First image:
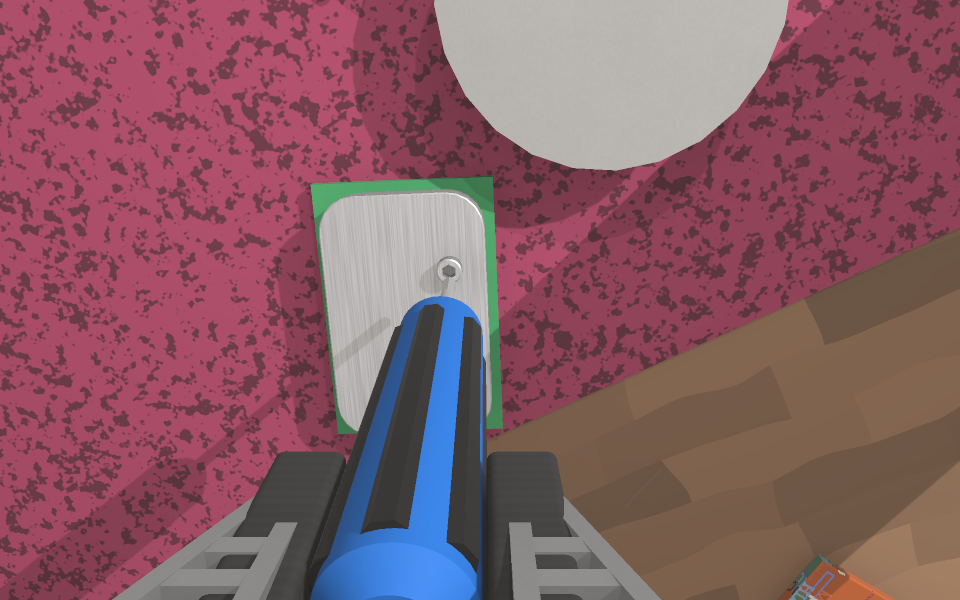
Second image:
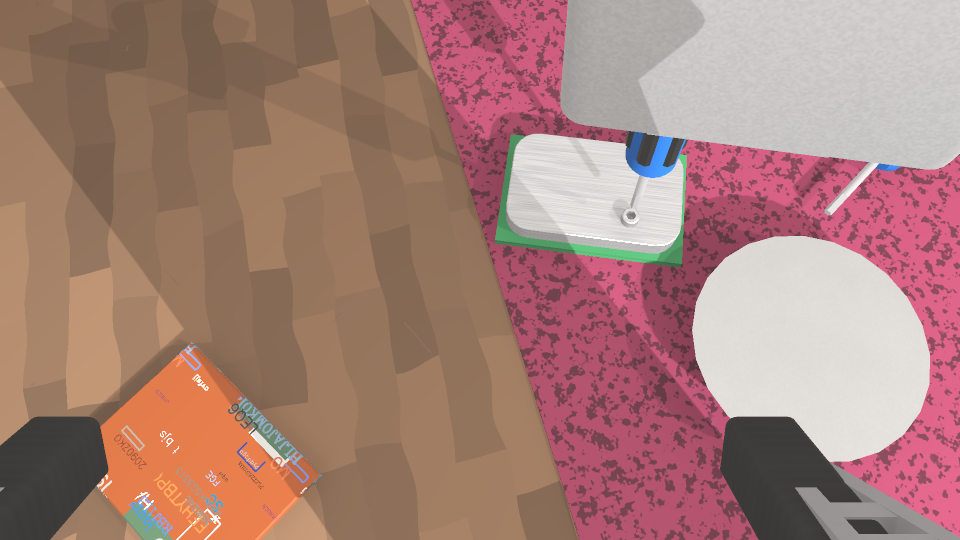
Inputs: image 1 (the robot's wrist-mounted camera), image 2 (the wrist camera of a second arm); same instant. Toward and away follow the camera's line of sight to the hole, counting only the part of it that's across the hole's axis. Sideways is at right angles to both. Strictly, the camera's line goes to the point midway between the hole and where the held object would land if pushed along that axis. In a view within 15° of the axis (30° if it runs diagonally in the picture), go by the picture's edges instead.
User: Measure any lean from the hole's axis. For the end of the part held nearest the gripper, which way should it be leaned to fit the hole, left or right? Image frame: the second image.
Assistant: right

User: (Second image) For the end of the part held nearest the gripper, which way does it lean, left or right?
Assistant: left

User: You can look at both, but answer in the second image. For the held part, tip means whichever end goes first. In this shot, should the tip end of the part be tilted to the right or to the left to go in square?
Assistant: It should be tilted to the left.

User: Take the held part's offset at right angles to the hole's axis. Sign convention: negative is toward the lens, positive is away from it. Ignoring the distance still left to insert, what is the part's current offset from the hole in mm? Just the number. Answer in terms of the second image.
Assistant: -1

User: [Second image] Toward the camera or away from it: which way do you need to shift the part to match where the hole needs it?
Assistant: Away

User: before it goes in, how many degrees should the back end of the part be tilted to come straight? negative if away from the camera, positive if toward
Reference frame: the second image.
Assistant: -1.5°

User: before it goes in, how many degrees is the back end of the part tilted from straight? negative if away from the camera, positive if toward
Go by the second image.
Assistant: +1.5°
